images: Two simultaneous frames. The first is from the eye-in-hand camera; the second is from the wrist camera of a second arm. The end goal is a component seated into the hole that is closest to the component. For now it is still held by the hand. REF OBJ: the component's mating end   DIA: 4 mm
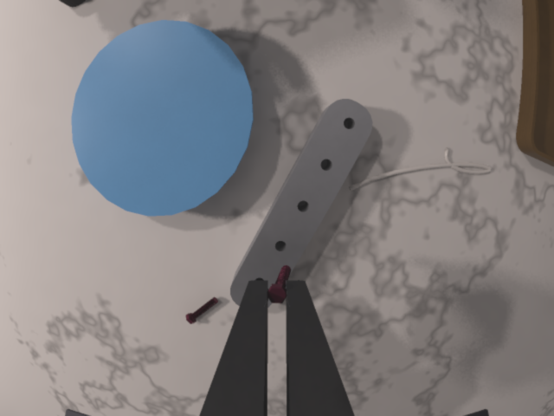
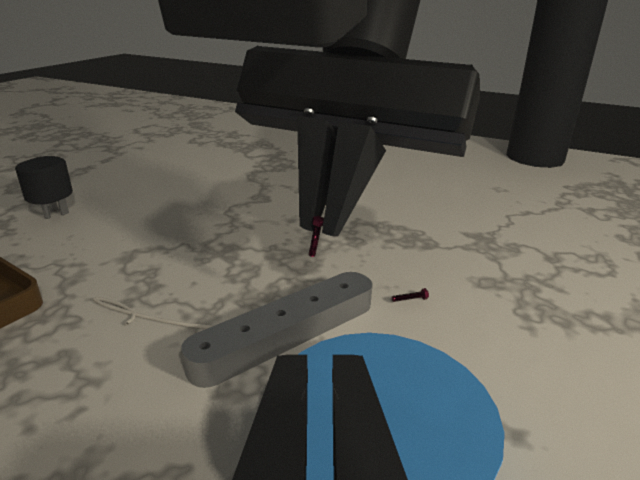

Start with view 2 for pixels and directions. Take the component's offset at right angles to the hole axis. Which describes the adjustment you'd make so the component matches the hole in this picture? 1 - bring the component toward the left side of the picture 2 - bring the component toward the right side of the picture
2
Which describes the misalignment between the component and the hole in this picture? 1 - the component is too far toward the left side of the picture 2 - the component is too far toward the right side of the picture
1
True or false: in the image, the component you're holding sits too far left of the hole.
True
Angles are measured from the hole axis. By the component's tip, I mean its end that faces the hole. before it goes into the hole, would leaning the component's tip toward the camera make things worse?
no
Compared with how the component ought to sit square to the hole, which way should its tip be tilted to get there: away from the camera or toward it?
Toward it
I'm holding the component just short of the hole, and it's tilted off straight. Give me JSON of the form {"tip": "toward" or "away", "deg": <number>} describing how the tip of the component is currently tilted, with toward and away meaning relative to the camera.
{"tip": "away", "deg": 5}
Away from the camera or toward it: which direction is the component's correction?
Toward the camera.
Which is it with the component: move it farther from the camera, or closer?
Move it closer to the camera, 1.1 mm.
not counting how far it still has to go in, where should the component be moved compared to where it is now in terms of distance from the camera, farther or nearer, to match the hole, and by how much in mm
nearer, 1.1 mm
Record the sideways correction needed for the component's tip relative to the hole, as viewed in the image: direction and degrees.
Right, 9°
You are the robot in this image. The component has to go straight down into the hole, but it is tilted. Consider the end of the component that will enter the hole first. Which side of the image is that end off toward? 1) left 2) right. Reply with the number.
1
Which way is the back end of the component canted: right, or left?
It's canted right.
